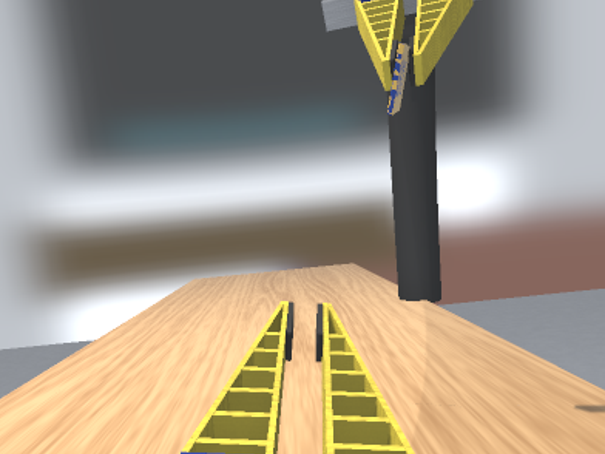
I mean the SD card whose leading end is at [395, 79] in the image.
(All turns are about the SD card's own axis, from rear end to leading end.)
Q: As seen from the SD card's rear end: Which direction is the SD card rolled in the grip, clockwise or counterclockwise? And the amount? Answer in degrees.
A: Counterclockwise, 15°
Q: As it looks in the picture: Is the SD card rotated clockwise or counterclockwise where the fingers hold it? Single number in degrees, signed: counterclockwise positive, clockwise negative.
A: -15
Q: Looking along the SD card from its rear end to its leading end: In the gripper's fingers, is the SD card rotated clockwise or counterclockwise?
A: Counterclockwise
